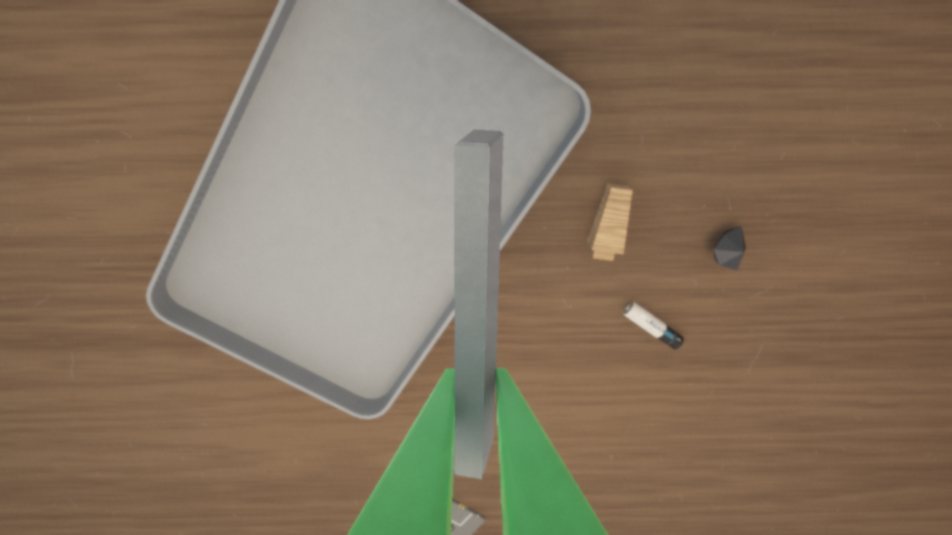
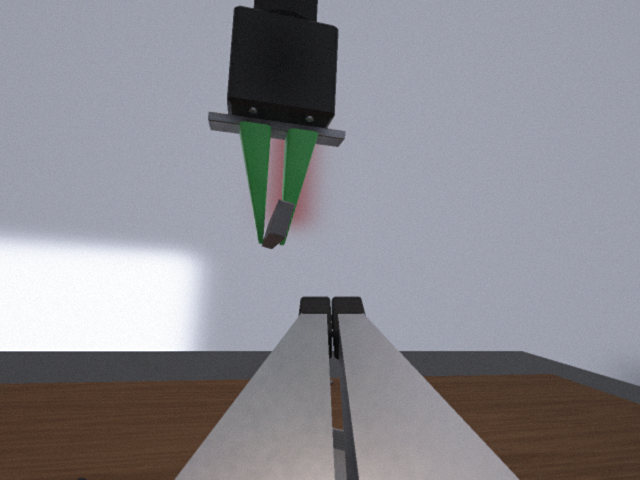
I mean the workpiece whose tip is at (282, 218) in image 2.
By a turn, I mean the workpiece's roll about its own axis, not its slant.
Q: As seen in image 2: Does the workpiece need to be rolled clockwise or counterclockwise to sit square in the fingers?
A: Counterclockwise
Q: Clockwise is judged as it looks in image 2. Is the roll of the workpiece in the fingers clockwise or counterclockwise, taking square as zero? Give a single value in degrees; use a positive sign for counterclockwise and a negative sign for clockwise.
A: -13
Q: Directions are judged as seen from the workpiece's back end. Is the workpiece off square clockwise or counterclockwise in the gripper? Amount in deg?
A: Counterclockwise, 13°
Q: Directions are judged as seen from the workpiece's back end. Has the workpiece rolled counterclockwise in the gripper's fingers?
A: Yes
